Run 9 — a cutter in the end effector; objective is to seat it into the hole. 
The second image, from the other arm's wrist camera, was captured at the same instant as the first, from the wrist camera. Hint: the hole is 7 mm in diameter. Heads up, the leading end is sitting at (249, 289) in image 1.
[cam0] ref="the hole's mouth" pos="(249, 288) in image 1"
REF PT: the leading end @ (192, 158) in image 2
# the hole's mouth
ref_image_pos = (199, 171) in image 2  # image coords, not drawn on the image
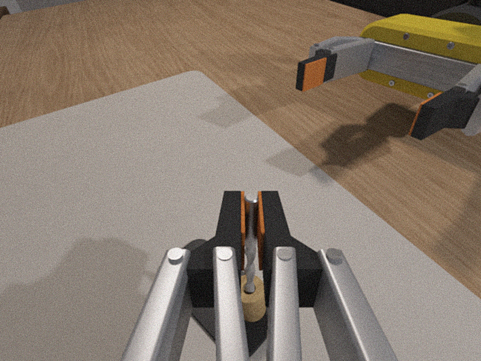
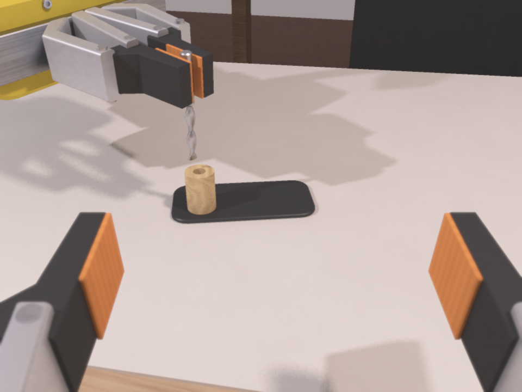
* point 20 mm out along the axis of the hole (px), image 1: (246, 267)
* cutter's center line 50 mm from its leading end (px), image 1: (251, 215)
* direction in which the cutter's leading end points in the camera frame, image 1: [0.00, 0.81, 0.59]
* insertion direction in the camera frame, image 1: [0.09, 0.73, 0.68]
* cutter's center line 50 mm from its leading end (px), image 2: (187, 71)
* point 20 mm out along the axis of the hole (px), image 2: (196, 137)
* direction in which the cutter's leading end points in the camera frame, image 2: [-0.04, 0.78, 0.63]
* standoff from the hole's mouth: 6.4 mm
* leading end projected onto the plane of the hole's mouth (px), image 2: (193, 169)
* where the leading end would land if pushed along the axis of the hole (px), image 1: (249, 295)
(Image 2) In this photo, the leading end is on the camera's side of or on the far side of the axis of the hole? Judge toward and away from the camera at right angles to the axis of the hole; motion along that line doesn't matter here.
far side
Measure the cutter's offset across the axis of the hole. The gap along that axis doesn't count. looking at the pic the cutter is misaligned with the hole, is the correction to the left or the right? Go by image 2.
to the right
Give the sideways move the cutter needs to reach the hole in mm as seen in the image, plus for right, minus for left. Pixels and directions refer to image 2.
+3.1 mm
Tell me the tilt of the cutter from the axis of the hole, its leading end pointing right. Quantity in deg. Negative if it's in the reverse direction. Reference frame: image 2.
-1
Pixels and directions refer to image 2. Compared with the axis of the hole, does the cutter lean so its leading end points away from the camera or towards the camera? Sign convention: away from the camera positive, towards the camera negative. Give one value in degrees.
+8
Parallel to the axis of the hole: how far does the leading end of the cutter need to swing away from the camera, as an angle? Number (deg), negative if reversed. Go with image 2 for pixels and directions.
-8
